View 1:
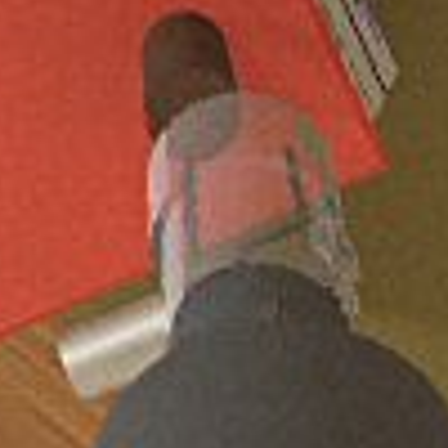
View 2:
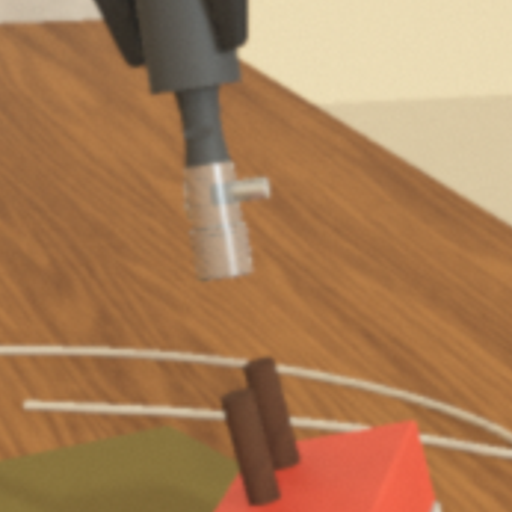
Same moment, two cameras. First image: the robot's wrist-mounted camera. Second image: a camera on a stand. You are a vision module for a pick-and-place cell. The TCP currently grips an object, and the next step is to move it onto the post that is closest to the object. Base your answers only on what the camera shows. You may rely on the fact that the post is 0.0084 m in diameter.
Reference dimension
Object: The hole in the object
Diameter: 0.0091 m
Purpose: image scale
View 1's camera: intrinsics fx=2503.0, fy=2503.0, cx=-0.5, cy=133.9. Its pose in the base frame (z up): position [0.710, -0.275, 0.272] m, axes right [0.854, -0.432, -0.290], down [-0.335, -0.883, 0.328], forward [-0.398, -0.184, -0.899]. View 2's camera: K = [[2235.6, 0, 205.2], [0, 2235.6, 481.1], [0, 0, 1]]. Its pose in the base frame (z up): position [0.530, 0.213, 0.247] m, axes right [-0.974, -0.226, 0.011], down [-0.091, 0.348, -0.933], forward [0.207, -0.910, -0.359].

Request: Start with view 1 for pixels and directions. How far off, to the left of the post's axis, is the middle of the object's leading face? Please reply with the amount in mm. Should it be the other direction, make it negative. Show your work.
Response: Leading end at [240, 176], post at [193, 115]
Gap along the axis ≈ 23.6 mm
Pushed straight on, it lands at [226, 110]
Its miss has a component of 33.6 px right
Scale that way ≈ 11.52 px/mm
Offset = 33.6 / 11.52 = 2.9 mm
Final answer: -2.9

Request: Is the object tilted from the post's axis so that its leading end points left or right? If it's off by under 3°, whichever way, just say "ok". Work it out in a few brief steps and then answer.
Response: Leading end at [240, 176]
30 mm back along its center line: [262, 356]
If it were straight, that would be at [262, 285]
The difference has a component of 1.9 px right
At about 15.1 px/mm, that's 1.9 / 15.1 = 0.1 mm
Its tail end leans asin(0.1 / 30) = 0° that way
Final answer: ok

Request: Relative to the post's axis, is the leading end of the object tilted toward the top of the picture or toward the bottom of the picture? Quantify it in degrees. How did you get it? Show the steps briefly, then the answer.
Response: Leading end at [240, 176]
30 mm back along its center line: [262, 356]
If it were straight, that would be at [262, 285]
The difference has a component of 72.8 px toward the bottom of the picture
At about 14.42 px/mm, that's 72.8 / 14.42 = 5.0 mm
Its tail end leans asin(5.0 / 30) = 10° that way, so its leading end points toward the top of the picture
Final answer: 10° up
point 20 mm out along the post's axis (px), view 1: [200, 170]
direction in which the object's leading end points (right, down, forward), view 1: [0.04, -0.38, 0.92]
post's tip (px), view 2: [258, 362]
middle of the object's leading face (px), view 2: [225, 276]
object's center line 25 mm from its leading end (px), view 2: [210, 177]
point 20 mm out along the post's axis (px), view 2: [238, 288]
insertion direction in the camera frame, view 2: [0.26, 0.92, 0.29]
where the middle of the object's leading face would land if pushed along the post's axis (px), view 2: [248, 363]

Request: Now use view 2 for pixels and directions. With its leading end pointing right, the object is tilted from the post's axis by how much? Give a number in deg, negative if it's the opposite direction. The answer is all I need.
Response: -6

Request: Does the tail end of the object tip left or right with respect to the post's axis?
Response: right
